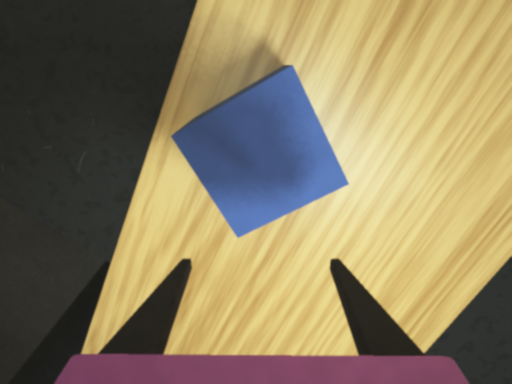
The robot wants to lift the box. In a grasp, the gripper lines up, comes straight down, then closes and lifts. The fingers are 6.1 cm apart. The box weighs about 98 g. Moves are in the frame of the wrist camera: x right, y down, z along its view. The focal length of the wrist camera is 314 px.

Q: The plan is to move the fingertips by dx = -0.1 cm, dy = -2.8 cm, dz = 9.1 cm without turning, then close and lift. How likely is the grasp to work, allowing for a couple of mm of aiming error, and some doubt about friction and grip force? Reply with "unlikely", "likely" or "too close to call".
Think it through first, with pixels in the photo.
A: Open fingertips: (215, 197) and (298, 197)
Their height above the table: 3.2 cm
Way in: clear.
The fingers overlap it by 3.5 cm from their tips.
They meet a corner or a slope.
That's too steep for friction to hold.
Answer: unlikely
